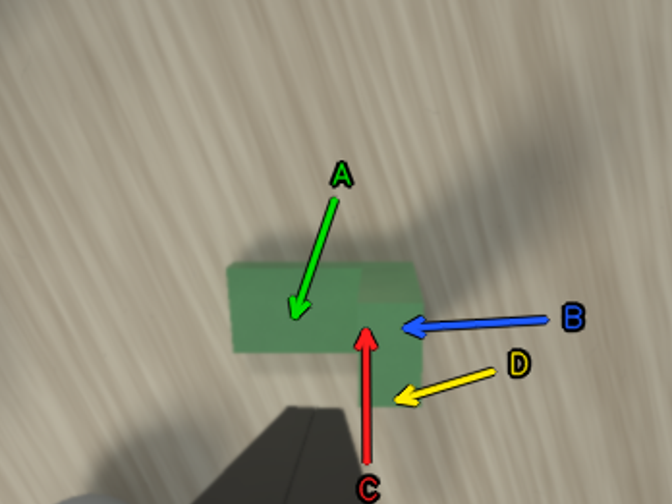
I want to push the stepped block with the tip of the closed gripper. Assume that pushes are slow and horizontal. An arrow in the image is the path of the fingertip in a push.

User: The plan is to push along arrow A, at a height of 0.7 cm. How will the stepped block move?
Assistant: It slides, and turns counterclockwise by about 45° (seen from above).
